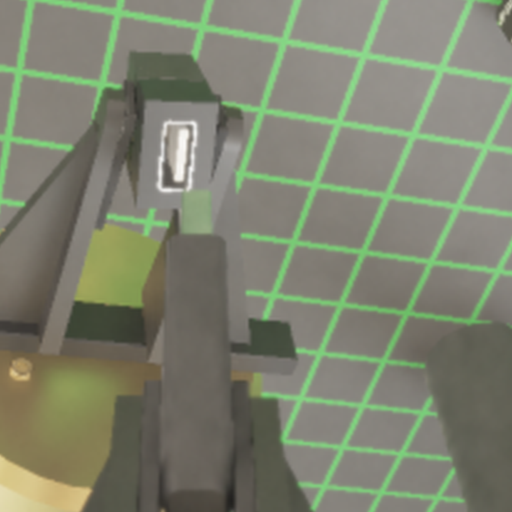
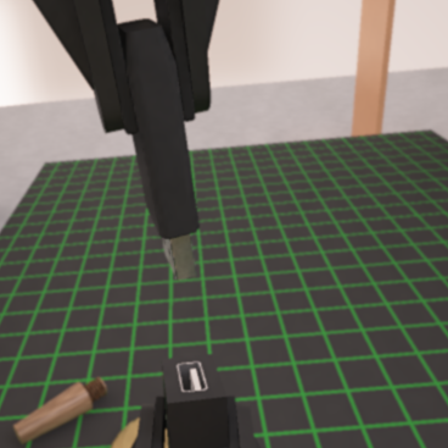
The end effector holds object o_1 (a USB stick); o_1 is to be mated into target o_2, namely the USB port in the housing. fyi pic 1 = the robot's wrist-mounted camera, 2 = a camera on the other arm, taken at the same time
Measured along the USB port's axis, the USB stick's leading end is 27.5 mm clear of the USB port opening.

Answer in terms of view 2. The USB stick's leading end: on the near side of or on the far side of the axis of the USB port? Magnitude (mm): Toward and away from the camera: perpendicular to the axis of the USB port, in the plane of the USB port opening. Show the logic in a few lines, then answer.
View 2: tip at [180, 264], USB port at [191, 376]
View 1: tip at [196, 219], USB port at [177, 156]
Let g be the gap along the axis, d the offset away from view 2's camera, and s the offset to the right in view 2
s ≈ -1.0 mm
In view 2 it looks 24.3 mm out along the axis: 0.87 g + 0.49 d = 24.3
In view 1 it looks 10.0 mm out along the axis: 0.4 g - 0.8 d + 0.44 s = 10.0
Solving: g = 27.5 mm, d = 0.7 mm
So: Far side, 0.7 mm

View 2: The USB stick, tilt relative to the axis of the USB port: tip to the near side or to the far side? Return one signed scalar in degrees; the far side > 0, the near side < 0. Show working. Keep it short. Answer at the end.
If it were straight, the USB stick would be seen about 73° from end-on
It's seen about 56° from end-on
Its back end leans 73 - 56 = 17° to the near side, so its tip points to the far side
So: 17

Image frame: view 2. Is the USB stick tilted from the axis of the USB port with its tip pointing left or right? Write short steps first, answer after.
Tip at [180, 264]
50 mm back along its center line: [138, 27]
If it were straight, that would be at [165, 25]
The difference has a component of 25.1 px left
At about 5.36 px/mm, that's 25.1 / 5.36 = 4.7 mm
Its back end leans asin(4.7 / 50) = 5° that way, so its tip points right
So: Right

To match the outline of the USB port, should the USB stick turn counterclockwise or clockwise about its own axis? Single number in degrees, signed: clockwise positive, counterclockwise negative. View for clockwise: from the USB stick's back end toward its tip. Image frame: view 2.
7

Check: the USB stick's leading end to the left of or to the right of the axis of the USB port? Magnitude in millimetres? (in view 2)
Left, 1.0 mm
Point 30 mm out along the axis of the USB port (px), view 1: [204, 231]
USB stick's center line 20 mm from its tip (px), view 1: [196, 318]
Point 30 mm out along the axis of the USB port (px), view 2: [184, 254]
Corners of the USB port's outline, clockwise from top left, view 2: [177, 364], [198, 362], [206, 389], [183, 391]
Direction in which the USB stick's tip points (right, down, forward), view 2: [0.13, 0.84, 0.52]
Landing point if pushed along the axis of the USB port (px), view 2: [187, 375]
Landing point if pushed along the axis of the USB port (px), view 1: [172, 152]
